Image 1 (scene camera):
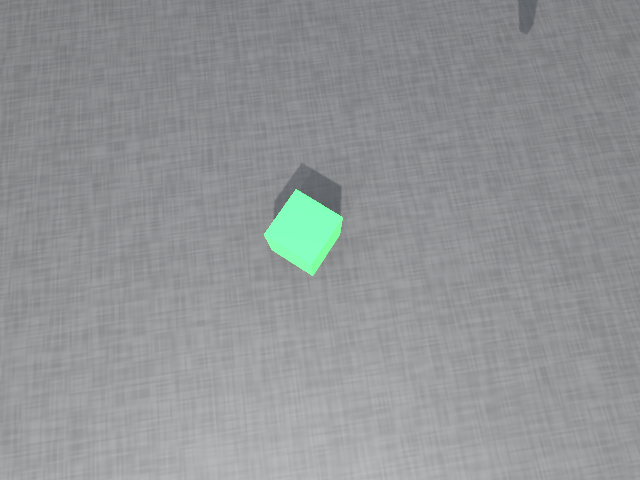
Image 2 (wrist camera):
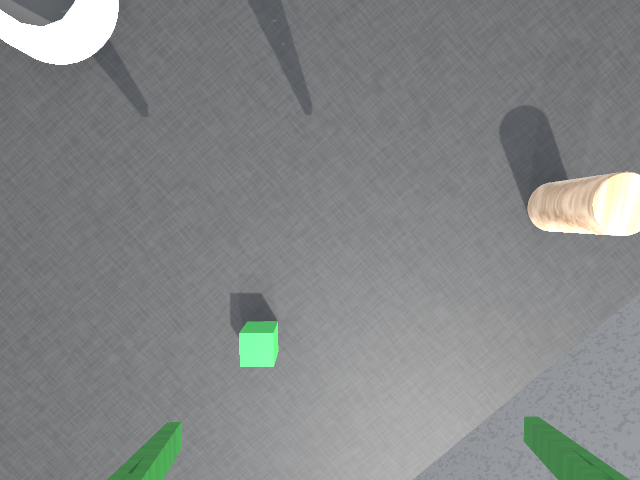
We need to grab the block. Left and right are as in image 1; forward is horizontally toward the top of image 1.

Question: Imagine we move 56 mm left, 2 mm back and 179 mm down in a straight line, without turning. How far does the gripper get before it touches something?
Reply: About 173 mm
